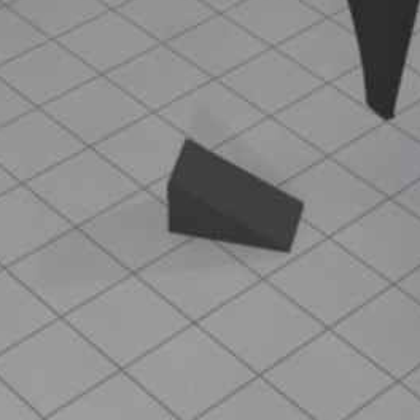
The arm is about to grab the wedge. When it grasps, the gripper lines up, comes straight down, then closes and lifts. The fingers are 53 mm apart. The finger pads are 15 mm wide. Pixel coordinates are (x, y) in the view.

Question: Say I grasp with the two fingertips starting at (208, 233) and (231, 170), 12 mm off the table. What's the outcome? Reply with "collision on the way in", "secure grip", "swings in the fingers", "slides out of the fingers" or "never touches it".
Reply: secure grip
